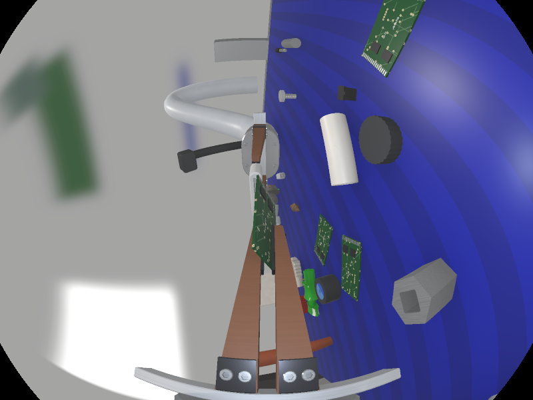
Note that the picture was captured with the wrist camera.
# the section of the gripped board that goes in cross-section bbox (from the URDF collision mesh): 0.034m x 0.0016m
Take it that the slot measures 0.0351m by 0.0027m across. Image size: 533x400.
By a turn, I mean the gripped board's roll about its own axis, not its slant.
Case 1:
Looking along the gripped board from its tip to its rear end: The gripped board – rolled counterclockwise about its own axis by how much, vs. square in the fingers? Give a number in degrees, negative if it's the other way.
-23.7

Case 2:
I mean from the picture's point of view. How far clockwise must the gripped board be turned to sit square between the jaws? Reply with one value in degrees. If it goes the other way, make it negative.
23.7

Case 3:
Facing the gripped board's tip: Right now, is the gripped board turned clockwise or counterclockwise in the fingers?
Clockwise

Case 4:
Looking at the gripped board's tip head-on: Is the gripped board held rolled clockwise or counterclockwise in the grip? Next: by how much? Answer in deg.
23.7° clockwise
